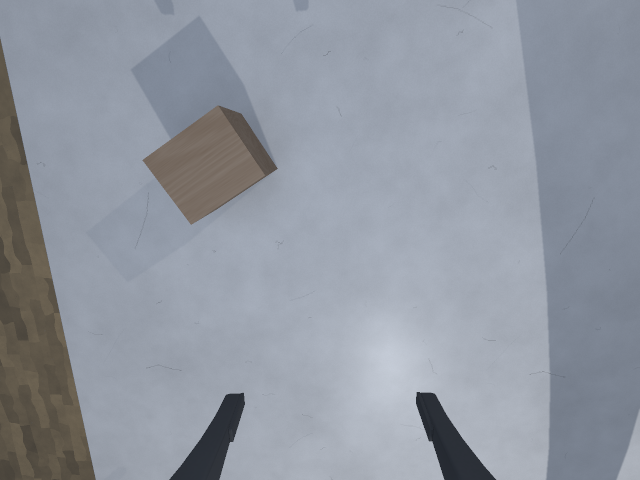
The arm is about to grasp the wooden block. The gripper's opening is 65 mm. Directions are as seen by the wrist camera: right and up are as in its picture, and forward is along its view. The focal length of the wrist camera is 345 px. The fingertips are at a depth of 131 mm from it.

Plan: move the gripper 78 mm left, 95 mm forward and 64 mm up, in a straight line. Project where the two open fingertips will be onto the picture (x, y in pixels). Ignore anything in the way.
(158, 234) and (256, 233)

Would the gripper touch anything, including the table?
No
